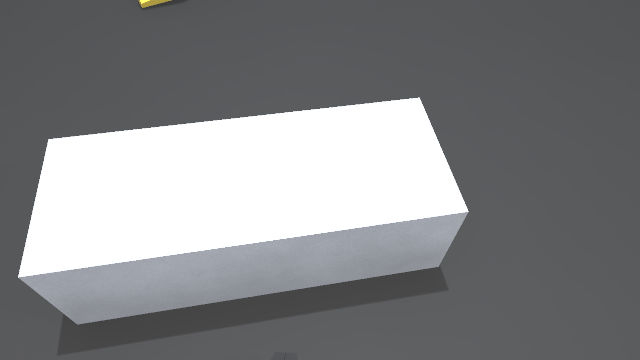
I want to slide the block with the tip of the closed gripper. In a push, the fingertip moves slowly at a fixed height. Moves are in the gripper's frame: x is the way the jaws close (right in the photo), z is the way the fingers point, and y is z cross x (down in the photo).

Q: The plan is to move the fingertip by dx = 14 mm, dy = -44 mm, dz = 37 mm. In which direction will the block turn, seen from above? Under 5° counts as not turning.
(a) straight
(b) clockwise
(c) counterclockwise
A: c
